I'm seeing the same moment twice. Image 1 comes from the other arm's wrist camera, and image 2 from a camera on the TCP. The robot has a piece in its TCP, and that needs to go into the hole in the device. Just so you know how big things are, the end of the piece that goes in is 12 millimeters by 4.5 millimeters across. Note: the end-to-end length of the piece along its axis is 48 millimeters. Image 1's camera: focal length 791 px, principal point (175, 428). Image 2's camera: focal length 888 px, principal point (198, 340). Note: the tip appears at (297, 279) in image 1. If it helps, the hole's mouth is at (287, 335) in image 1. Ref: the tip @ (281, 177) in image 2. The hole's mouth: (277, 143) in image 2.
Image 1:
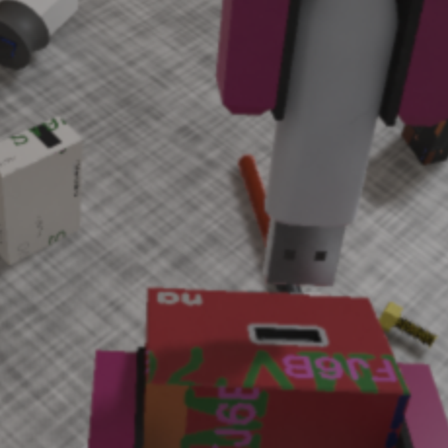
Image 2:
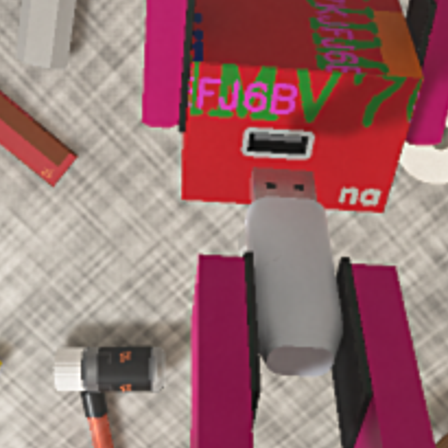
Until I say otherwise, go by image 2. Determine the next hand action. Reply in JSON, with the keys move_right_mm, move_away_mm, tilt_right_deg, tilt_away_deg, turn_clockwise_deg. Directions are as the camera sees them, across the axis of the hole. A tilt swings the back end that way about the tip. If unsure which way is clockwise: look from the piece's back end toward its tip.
{"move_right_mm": 0.0, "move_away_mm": 0.0, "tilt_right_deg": 0, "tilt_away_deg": 0, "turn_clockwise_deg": 0}
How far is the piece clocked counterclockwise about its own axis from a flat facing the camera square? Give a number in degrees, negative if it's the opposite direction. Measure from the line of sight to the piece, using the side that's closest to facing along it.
-13.3
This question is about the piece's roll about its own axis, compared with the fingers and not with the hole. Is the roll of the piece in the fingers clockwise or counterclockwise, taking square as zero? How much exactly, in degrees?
0.0°
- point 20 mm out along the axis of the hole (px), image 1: (305, 233)
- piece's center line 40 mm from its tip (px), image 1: (341, 29)
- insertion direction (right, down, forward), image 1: [-0.06, 0.79, 0.62]
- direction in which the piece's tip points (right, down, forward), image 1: [-0.06, 0.79, 0.62]
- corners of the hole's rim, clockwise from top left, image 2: (249, 131), (309, 136), (305, 155), (246, 151)
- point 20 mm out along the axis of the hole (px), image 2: (284, 205)
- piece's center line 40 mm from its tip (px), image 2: (296, 326)
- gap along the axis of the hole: 11.3 mm
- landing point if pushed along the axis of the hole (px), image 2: (277, 143)
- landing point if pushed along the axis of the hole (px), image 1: (287, 335)
